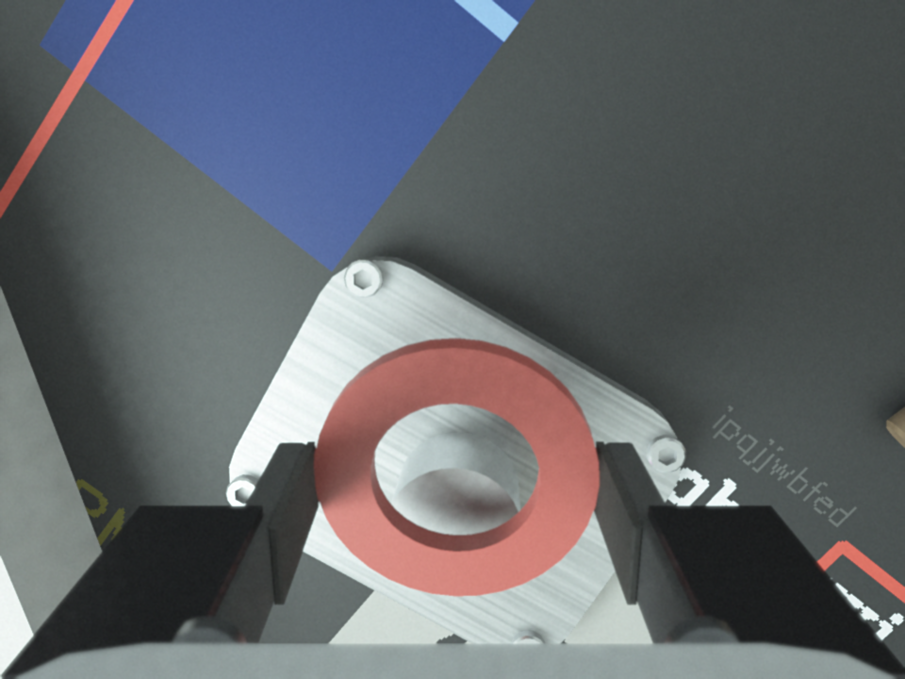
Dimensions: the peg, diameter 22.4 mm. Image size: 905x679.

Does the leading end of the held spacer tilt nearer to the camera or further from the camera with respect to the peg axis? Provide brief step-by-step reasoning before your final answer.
Leading end at [456, 465]
10 mm back along its center line: [452, 504]
If it were straight, that would be at [452, 496]
The difference has a component of 8.9 px further from the camera
At about 6.87 px/mm, that's 8.9 / 6.87 = 1.3 mm
Its rear end leans asin(1.3 / 10) = 7° that way, so its leading end points nearer to the camera
So: Nearer
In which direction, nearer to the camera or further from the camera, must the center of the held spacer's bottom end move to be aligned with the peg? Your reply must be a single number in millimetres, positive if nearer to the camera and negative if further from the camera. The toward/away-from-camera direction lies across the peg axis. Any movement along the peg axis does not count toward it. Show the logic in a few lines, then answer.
Leading end at [456, 465], peg at [453, 531]
Gap along the axis ≈ 8.7 mm
Pushed straight on, it lands at [459, 443]
Its miss has a component of 87.7 px nearer to the camera
Scale that way ≈ 5.73 px/mm
Offset = 87.7 / 5.73 = 15.3 mm
So: -15.3
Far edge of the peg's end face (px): [446, 591]
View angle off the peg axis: 28°
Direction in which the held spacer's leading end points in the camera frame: [0.06, -0.35, 0.93]
